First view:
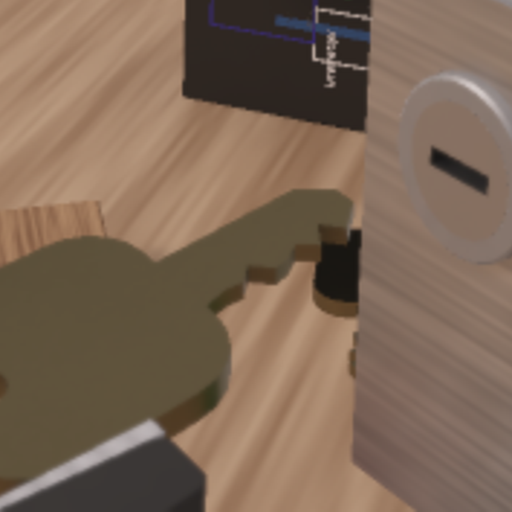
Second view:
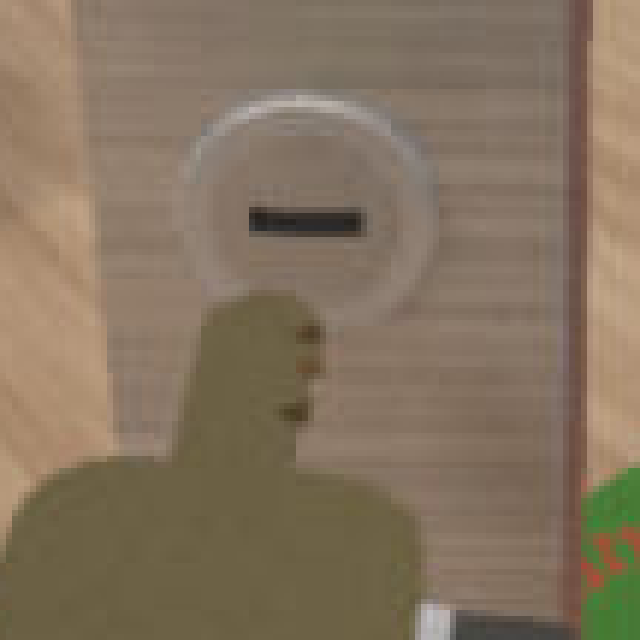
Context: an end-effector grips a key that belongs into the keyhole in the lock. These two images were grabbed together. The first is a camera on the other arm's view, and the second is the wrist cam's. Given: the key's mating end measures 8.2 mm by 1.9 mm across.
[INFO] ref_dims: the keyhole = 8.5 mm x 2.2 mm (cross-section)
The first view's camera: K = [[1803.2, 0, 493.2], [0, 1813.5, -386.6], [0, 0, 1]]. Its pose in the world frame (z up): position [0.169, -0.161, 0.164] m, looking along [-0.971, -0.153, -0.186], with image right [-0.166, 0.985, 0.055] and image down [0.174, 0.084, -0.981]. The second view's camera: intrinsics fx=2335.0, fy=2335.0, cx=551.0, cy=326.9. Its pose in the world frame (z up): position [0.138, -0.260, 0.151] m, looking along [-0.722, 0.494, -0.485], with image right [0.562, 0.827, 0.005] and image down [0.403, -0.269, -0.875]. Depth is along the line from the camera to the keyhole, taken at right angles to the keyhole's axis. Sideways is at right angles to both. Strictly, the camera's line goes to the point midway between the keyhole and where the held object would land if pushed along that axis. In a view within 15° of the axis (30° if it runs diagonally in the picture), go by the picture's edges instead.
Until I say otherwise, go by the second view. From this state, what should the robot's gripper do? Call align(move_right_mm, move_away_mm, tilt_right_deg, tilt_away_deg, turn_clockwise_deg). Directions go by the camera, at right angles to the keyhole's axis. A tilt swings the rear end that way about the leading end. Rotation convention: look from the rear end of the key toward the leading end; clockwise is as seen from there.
align(0.8, 1.1, -1, -6, -5)
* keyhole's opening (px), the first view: [459, 170]
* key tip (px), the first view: [345, 204]
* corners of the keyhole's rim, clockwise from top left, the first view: [431, 144], [489, 176], [487, 196], [430, 164]
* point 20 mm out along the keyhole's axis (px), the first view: [306, 236]
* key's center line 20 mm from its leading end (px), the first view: [172, 299]
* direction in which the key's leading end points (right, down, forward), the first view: [0.71, -0.20, 0.67]
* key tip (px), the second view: [273, 303]
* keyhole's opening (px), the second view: [306, 222]
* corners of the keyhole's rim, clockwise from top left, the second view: [248, 208], [363, 209], [364, 236], [249, 234]
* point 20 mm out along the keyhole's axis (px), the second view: [272, 357]
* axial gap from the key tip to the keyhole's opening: 15 mm
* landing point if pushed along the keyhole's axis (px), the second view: [299, 207]
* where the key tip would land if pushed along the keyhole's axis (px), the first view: [456, 157]
